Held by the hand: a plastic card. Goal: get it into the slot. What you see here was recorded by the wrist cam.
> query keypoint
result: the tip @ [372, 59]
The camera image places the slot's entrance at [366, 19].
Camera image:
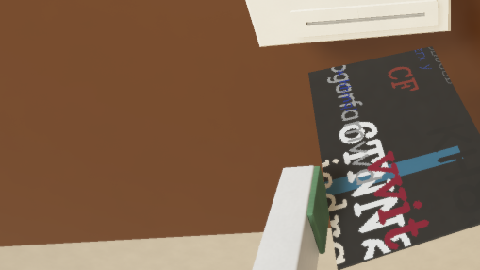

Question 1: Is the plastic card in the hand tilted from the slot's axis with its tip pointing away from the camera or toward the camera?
away

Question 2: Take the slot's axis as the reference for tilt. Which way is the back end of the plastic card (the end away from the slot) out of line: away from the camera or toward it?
Toward it

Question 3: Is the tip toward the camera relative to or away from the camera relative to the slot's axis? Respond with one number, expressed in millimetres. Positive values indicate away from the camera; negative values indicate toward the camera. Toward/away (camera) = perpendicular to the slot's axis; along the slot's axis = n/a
4.6

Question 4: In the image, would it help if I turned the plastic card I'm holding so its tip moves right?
Yes

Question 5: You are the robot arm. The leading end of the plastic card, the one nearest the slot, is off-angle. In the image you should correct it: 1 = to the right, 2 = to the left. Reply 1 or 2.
1

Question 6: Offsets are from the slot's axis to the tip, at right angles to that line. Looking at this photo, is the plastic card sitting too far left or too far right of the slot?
It's sitting too far right.

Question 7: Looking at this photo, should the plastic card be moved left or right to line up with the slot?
It should be moved left.

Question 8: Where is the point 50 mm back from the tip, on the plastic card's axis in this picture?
[401, 144]

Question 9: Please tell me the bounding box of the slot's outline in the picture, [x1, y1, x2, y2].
[306, 12, 424, 25]

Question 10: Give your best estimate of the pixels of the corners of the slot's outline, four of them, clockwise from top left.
[306, 22], [424, 12], [424, 16], [307, 25]

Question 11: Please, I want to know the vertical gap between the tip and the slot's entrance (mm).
24.4 mm

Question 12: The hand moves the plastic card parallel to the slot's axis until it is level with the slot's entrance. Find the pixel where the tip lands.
[371, 27]
